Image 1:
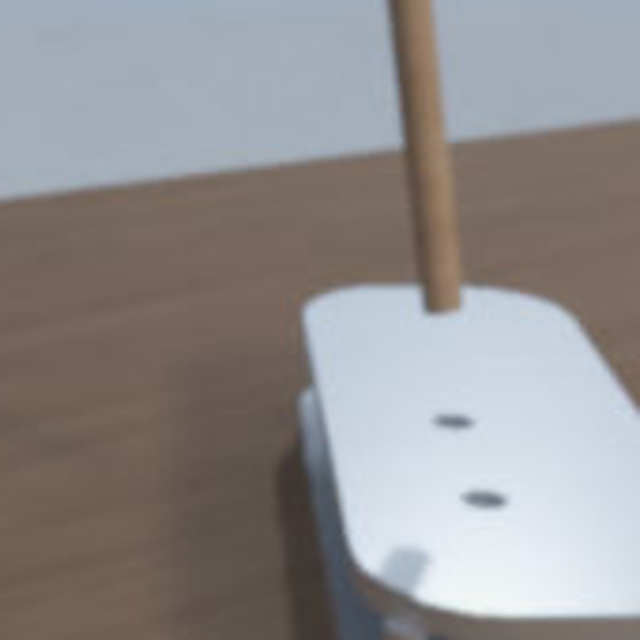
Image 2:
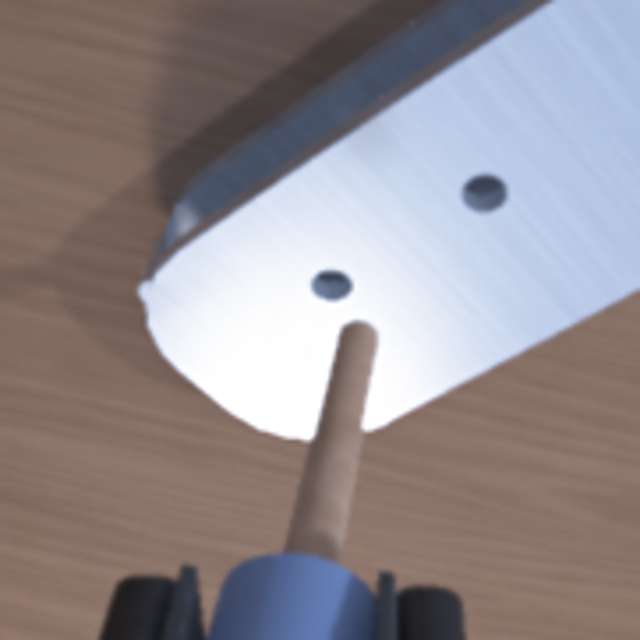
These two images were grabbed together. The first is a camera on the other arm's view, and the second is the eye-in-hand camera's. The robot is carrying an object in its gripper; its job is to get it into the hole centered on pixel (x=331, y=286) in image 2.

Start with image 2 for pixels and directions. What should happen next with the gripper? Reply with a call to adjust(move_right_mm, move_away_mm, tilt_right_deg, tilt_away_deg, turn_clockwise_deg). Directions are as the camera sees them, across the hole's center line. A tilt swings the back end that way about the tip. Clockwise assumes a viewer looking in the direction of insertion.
adjust(-4.0, 11.2, 6, 8, 0)
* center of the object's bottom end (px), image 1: [443, 309]
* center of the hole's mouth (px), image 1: [484, 499]
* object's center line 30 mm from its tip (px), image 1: [417, 72]
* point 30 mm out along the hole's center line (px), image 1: [505, 276]
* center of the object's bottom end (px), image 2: [358, 337]
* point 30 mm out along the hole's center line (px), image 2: [320, 439]
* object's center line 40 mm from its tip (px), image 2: [306, 579]
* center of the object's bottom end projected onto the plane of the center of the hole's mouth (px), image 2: [362, 227]
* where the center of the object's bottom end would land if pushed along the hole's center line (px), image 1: [431, 467]
